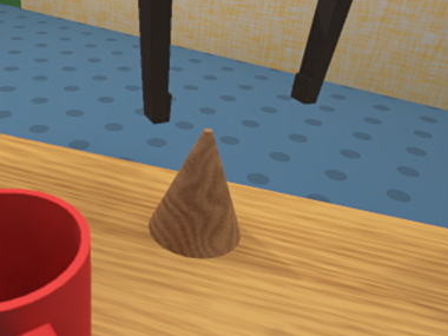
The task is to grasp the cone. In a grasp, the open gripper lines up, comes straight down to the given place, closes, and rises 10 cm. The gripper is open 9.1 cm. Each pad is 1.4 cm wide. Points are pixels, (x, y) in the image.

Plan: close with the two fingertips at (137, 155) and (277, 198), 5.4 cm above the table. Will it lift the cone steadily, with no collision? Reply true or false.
false
